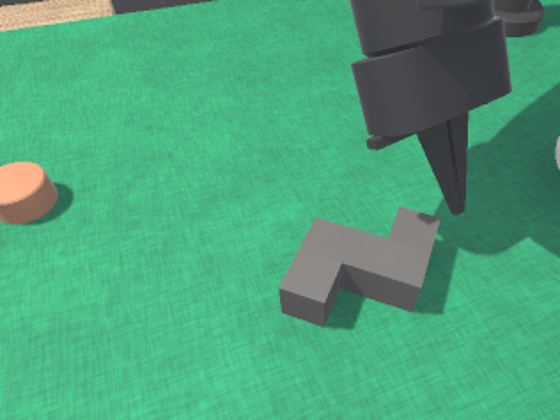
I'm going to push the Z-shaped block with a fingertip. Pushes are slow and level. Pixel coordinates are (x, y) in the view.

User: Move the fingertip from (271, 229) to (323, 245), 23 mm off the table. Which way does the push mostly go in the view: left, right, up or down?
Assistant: right

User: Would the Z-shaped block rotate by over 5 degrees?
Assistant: No
